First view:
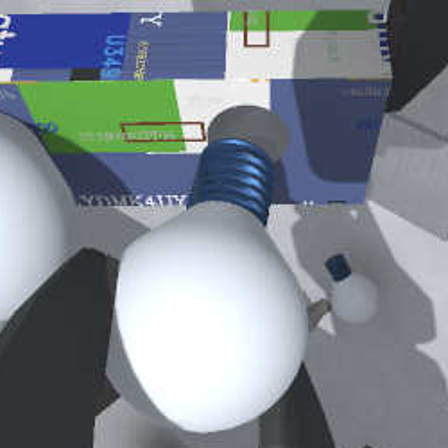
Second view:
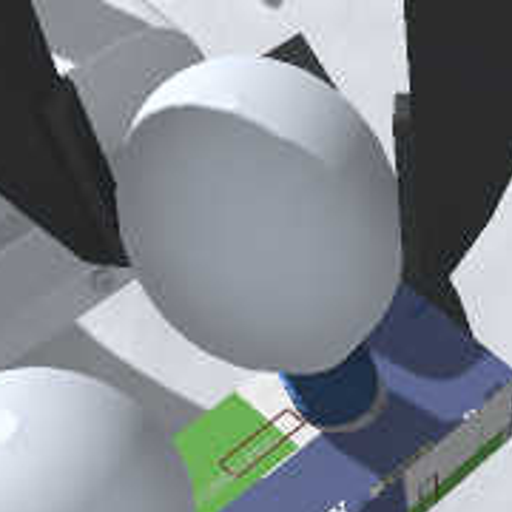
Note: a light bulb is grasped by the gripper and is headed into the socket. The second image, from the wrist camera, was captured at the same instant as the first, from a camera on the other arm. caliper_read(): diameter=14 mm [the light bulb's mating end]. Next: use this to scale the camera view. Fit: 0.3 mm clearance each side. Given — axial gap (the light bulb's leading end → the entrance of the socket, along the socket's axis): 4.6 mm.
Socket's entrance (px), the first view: (247, 139)
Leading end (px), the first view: (237, 166)
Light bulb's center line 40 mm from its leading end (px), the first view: (193, 371)
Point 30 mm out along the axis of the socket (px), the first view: (245, 283)
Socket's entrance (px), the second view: (340, 394)
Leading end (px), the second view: (335, 388)
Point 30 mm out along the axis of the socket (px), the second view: (308, 237)
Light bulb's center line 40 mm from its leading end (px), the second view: (244, 172)
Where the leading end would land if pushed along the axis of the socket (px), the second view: (339, 407)
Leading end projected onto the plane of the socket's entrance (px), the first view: (238, 147)
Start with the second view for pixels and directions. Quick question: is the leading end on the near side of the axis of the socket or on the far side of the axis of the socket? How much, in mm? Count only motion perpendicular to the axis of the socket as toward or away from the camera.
Near side, 2.5 mm
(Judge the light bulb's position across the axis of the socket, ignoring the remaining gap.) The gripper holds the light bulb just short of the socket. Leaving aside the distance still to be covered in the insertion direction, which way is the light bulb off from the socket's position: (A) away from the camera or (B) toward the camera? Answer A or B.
B
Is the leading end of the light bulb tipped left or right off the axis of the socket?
Right
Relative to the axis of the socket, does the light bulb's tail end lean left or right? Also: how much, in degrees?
Left, 7 degrees
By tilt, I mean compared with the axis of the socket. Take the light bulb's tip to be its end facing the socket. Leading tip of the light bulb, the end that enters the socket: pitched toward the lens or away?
Away
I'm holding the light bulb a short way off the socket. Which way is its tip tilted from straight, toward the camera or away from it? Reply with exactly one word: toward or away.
away
